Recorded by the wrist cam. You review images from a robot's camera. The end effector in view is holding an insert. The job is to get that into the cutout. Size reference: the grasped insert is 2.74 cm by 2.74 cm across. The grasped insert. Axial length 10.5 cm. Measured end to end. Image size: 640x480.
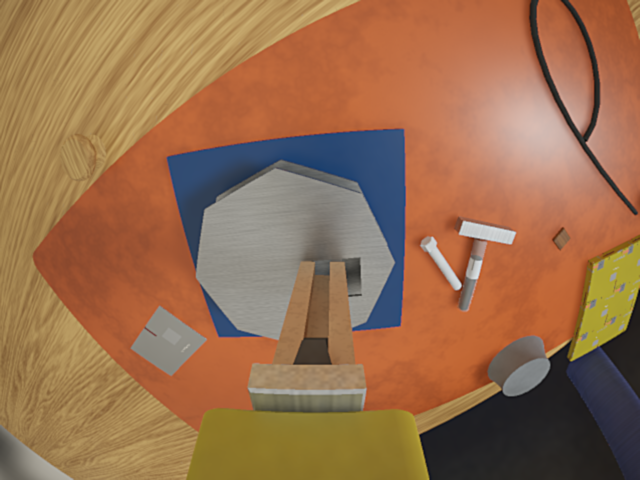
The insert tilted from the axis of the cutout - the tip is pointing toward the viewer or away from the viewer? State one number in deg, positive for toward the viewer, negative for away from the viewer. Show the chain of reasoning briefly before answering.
If it were straight, the insert would be seen about 33° from end-on
It's seen about 23° from end-on
Its tail end leans 33 - 23 = 10° toward the viewer, so its tip points away from the viewer
Answer: -10

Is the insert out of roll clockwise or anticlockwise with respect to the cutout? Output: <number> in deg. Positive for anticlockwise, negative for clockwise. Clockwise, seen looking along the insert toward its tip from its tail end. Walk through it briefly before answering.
Across its tip, its midline runs from x=301, y=281 to x=343, y=282
Matched to the cutout, that would run from x=301, y=283 to x=343, y=280
So it's rolled about 5° clockwise
Answer: -5

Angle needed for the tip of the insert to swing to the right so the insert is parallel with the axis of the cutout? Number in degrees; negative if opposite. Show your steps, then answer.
Tip at x=322, y=282
50 mm back along its center line: x=319, y=320
If it were straight, that would be at x=322, y=334
The difference has a component of 2.1 px to the left
At about 1.98 px/mm, that's 2.1 / 1.98 = 1.1 mm
Its tail end leans asin(1.1 / 50) = 1° that way, so its tip points to the right
Answer: -1
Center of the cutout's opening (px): x=338, y=279
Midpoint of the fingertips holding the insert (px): x=313, y=358
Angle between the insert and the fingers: 11 degrees
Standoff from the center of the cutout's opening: 3.0 mm
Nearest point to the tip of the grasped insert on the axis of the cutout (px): x=338, y=281
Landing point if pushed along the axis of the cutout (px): x=322, y=279
